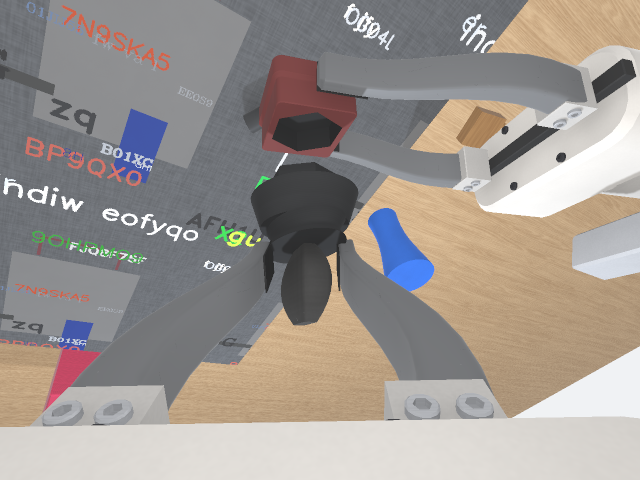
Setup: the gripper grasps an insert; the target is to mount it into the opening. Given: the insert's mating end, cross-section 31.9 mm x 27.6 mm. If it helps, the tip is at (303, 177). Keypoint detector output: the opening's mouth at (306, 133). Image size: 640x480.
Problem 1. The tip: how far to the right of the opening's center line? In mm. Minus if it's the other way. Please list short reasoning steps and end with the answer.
Tip at (303, 177), opening at (306, 133)
Gap along the axis ≈ 21.8 mm
Pushed straight in, it lands at (302, 135)
Its miss has a component of 4.5 px to the left
Scale that way ≈ 2.11 px/mm
Offset = 4.5 / 2.11 = 2.1 mm
=> -2.1
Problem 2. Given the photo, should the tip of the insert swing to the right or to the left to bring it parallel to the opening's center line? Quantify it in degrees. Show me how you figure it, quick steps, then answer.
Tip at (303, 177)
50 mm back along its center line: (304, 284)
If it were straight, that would be at (307, 284)
The difference has a component of 3.0 px to the left
At about 2.36 px/mm, that's 3.0 / 2.36 = 1.3 mm
Its tail end leans asin(1.3 / 50) = 1° that way, so its tip points to the right
=> 1 degree left
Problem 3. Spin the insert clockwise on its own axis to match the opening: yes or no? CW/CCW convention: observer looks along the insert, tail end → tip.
No
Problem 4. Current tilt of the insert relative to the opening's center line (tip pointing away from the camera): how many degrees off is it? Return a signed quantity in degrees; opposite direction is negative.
0
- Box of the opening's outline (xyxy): [272, 112, 340, 150]
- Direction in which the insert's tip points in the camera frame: [-0.02, -0.96, 0.29]
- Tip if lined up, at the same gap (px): (308, 175)
